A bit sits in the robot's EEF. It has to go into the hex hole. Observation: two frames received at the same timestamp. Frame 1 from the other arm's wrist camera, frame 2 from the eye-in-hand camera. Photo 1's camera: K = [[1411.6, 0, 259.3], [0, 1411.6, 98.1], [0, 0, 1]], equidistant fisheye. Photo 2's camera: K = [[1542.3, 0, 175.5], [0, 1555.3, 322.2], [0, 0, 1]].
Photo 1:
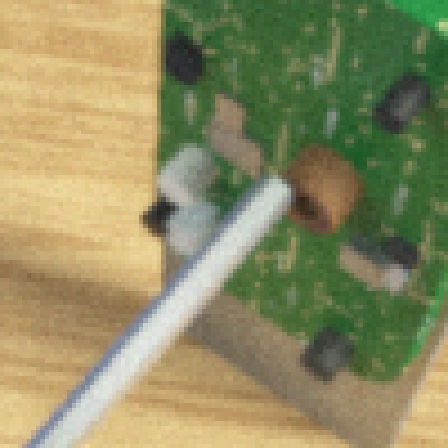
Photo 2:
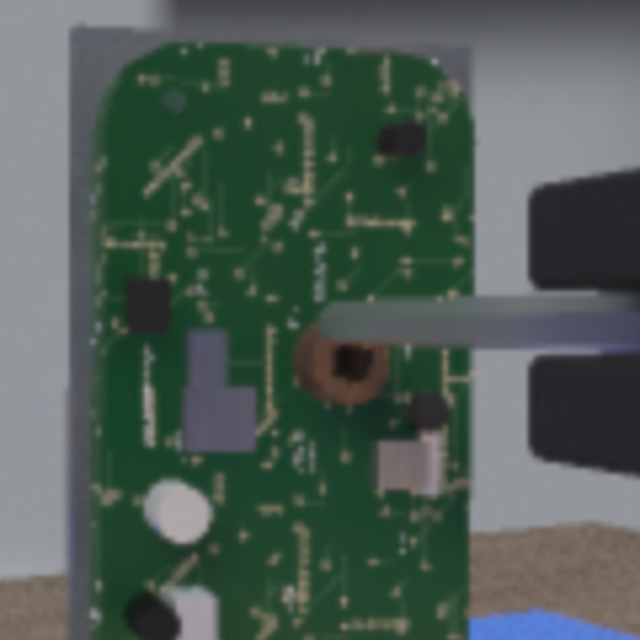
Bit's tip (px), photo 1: (277, 187)
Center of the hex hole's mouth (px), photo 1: (302, 208)
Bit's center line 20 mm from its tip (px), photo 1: (194, 284)
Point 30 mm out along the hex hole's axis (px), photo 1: (179, 358)
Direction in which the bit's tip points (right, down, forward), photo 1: [0.57, -0.63, 0.53]
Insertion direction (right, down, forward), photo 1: [0.58, -0.65, 0.50]
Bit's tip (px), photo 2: (334, 322)
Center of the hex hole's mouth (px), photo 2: (352, 362)
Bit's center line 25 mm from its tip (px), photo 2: (412, 322)
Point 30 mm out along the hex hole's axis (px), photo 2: (450, 378)
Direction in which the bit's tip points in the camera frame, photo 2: [-0.27, 0.00, 0.96]
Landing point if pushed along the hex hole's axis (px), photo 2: (328, 321)
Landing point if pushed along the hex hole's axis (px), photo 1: (286, 176)
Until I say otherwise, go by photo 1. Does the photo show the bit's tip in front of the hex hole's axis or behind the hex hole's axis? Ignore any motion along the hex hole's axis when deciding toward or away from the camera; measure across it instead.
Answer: In front
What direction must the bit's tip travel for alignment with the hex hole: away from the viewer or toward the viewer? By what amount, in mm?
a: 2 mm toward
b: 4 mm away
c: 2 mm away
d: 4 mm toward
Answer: b
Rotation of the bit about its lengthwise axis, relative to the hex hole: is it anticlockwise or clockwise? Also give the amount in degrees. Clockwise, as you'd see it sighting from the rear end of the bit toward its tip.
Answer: Hard to tell from this view: somewhere between 5° clockwise and 25° anticlockwise. I'd look again from closer, or from another side.
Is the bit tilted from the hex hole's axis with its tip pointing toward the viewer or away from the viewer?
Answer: Away
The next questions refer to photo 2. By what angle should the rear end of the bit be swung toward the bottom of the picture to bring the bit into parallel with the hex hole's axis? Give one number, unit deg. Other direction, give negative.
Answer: 2
